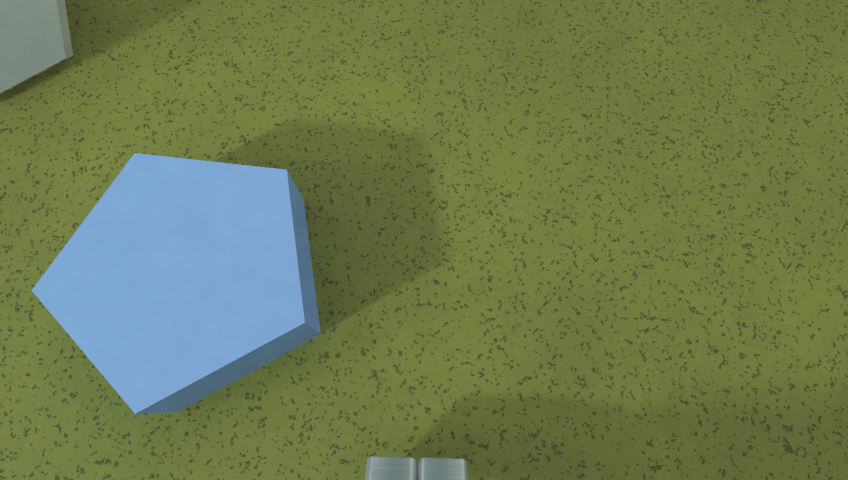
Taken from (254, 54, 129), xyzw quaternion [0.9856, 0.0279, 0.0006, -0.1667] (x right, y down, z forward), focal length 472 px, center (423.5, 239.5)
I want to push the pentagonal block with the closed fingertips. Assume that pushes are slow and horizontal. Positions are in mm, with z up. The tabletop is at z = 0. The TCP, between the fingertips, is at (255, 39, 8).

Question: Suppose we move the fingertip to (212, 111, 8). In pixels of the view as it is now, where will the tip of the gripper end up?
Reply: (280, 180)

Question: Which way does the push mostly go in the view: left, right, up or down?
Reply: up

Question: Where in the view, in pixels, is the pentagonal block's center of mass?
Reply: (197, 273)

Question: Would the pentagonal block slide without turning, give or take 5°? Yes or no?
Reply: No
